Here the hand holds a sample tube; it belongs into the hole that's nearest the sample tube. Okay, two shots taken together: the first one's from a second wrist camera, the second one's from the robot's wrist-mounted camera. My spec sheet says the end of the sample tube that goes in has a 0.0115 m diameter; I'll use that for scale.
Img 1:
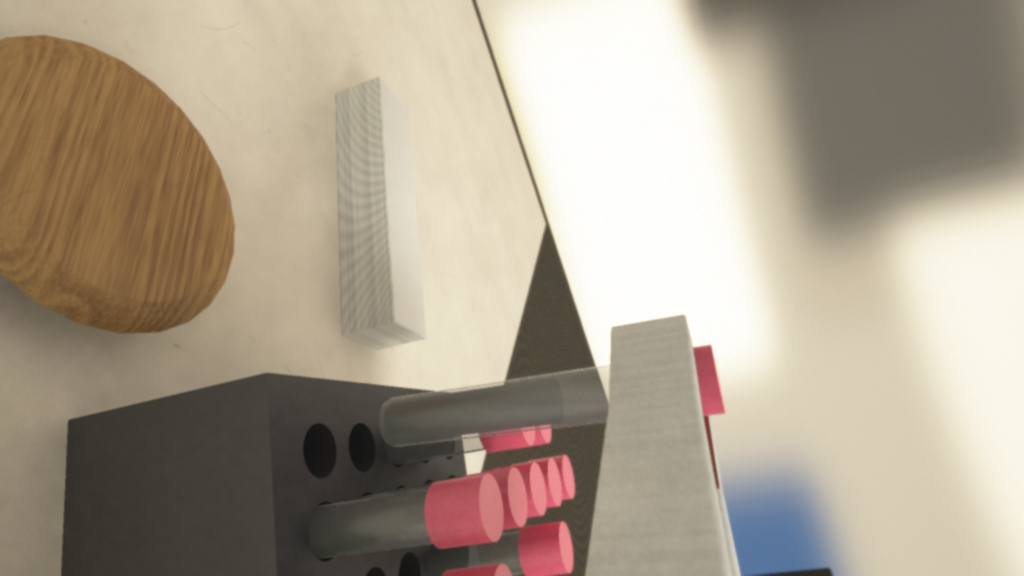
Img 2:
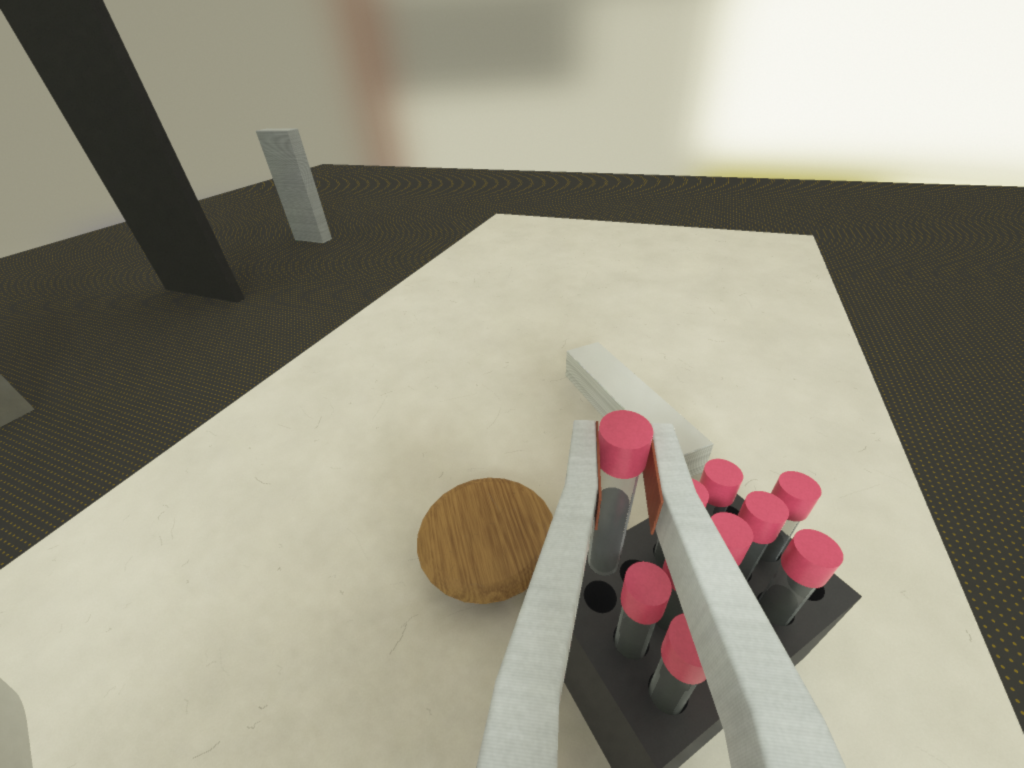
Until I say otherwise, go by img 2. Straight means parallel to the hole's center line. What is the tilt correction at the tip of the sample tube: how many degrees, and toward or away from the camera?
4° toward the camera

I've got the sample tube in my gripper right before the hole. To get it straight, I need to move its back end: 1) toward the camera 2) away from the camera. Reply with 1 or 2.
2

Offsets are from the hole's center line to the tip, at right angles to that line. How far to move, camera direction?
3.9 mm toward the camera.

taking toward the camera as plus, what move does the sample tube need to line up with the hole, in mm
+3.9 mm

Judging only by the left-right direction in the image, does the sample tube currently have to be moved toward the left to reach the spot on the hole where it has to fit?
No

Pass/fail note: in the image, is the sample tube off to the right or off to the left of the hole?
Off to the left

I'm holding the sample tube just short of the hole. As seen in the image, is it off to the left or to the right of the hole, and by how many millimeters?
To the left, 1.0 mm
